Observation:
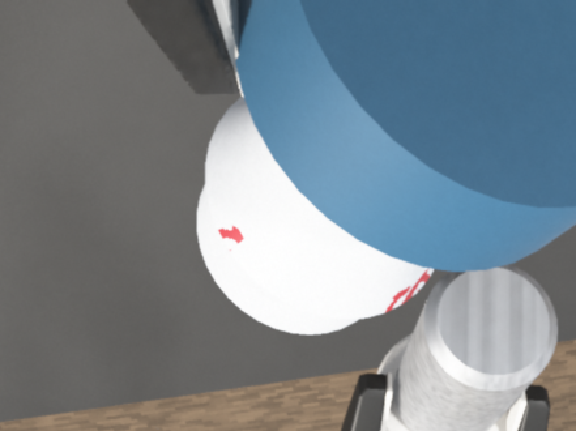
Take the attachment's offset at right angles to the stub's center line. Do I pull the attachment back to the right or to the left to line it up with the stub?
right
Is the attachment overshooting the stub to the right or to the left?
left
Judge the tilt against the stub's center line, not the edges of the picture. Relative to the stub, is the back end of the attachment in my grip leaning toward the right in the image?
Yes
